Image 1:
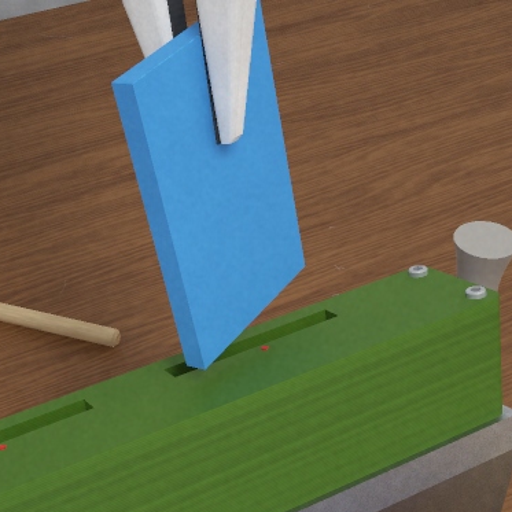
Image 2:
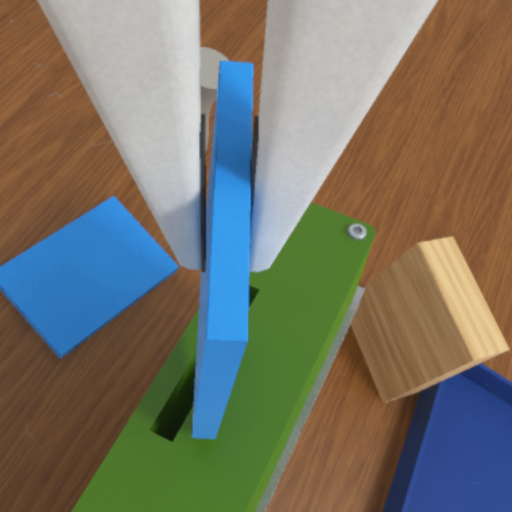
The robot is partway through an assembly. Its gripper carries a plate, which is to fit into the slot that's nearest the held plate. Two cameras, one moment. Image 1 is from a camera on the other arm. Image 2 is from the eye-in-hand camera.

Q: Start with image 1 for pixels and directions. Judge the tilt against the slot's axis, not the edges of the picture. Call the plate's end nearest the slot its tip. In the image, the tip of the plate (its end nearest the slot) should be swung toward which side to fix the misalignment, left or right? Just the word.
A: left
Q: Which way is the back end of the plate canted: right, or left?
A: It's canted left.
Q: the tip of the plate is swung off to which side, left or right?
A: right
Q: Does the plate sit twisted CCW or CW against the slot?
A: It sits twisted 25° CCW.
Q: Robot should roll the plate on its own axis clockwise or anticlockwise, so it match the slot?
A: clockwise
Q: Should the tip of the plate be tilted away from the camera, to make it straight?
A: No
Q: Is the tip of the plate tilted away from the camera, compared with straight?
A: Yes
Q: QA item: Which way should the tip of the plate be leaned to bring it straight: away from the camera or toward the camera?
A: The tip should be leaned 10° toward the camera.
